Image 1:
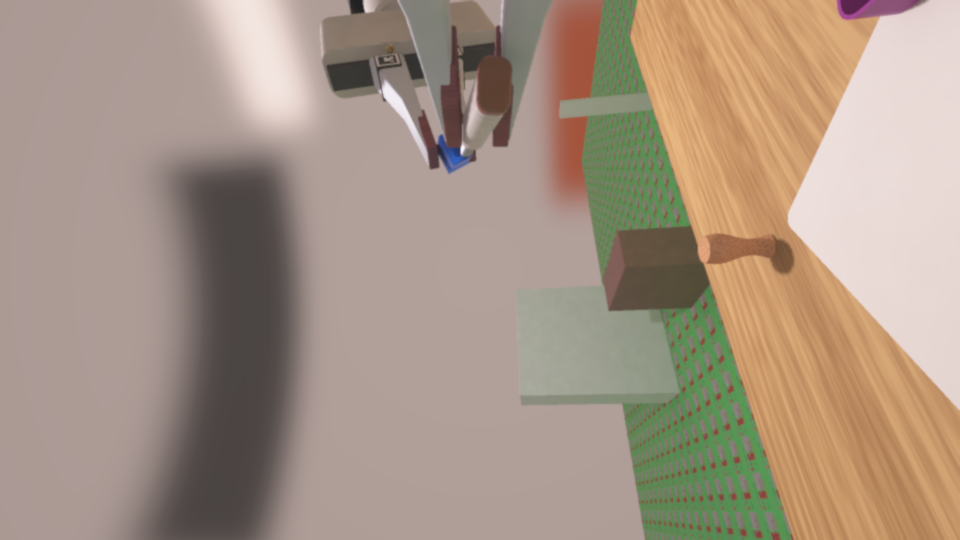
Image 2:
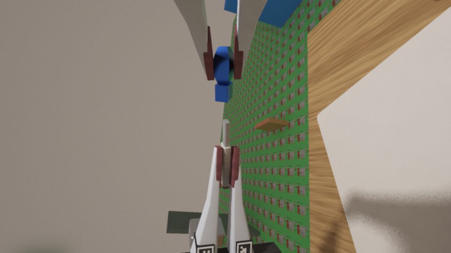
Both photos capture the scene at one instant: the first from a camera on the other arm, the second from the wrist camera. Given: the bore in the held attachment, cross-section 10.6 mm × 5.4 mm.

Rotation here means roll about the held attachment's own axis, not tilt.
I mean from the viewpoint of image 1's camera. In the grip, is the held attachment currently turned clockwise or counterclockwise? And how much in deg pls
17° counterclockwise
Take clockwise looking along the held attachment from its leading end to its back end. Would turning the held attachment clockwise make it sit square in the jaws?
Yes
